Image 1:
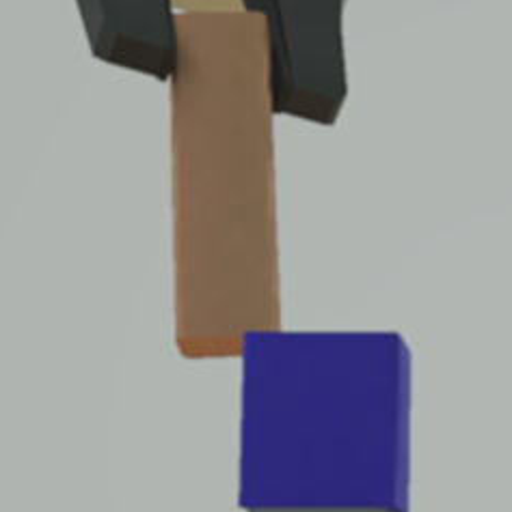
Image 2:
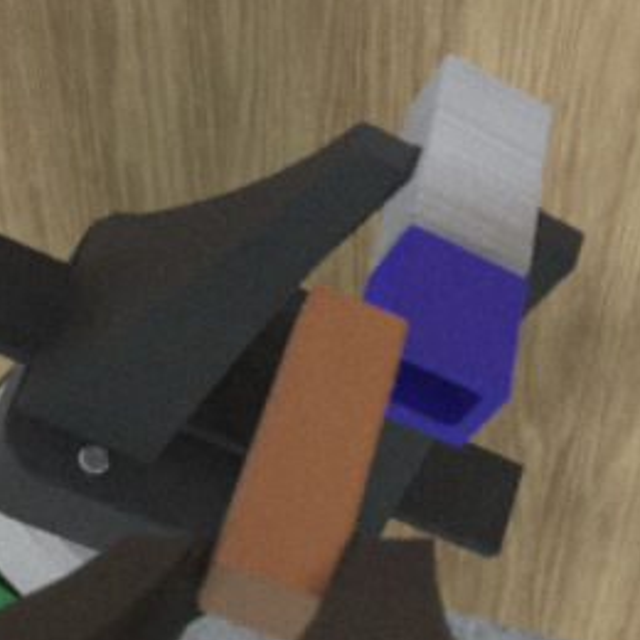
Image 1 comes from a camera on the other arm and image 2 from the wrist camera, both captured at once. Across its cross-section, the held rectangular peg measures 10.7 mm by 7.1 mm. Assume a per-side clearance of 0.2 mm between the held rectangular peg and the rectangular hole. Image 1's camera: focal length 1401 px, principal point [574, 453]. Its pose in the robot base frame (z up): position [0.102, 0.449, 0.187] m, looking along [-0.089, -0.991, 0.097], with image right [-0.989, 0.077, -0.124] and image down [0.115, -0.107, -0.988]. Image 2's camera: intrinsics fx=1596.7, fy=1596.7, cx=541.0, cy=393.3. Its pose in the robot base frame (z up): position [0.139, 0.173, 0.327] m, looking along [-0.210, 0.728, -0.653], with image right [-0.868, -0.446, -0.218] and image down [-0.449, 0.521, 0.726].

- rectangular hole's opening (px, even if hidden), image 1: [330, 343]
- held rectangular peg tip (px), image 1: [229, 346]
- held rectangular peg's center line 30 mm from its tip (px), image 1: [222, 96]
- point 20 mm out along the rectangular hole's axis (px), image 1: [334, 155]
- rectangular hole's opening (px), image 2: [425, 395]
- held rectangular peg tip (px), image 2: [351, 325]
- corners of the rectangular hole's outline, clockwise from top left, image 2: [395, 357], [485, 398], [453, 431], [365, 392]
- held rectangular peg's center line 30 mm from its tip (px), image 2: [285, 534]
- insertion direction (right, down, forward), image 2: [0.10, -0.77, 0.63]
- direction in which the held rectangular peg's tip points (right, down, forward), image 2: [0.11, -0.66, 0.75]
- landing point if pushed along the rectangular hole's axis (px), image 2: [353, 318]
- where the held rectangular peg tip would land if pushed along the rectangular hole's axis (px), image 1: [229, 355]

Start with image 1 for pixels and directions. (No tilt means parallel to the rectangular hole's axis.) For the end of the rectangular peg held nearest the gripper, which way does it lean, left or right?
left

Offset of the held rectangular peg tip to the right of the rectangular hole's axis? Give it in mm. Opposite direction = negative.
-10

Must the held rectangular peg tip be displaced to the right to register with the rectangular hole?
yes

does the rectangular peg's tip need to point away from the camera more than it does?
yes

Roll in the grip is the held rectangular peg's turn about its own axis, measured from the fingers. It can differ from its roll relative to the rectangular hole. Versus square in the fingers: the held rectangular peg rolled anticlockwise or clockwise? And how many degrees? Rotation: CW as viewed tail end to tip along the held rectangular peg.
clockwise, 25°

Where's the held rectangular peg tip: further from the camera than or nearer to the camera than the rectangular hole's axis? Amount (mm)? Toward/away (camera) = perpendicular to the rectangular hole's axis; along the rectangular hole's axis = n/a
further, 9 mm

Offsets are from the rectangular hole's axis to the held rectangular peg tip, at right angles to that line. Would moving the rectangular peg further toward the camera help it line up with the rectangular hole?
Yes

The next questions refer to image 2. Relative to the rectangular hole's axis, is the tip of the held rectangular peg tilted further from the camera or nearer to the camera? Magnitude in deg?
further, 9°
